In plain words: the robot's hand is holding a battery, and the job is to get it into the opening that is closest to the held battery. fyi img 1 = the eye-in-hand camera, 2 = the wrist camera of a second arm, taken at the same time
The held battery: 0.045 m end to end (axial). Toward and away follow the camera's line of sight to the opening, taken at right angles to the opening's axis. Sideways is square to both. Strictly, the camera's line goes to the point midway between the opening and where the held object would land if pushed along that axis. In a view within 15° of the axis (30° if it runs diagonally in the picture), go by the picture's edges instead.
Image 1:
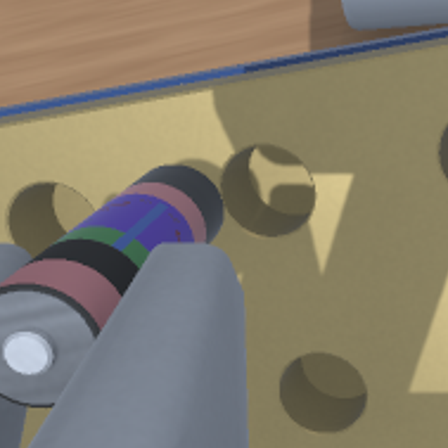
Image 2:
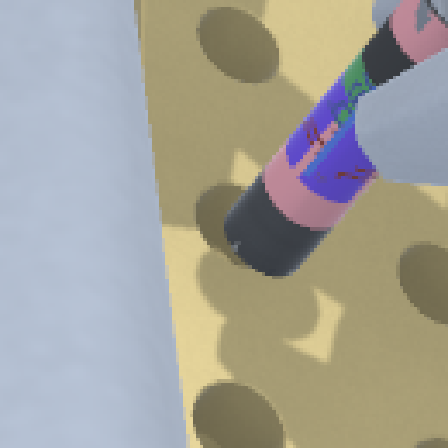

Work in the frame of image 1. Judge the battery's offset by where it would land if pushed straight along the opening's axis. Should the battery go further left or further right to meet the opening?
right
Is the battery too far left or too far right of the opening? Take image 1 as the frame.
left
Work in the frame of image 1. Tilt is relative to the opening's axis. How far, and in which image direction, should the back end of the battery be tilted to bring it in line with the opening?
6° to the left
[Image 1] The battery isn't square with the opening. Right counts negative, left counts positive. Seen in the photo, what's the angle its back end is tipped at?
-6°
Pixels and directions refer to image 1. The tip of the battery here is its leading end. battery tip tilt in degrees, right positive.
-6
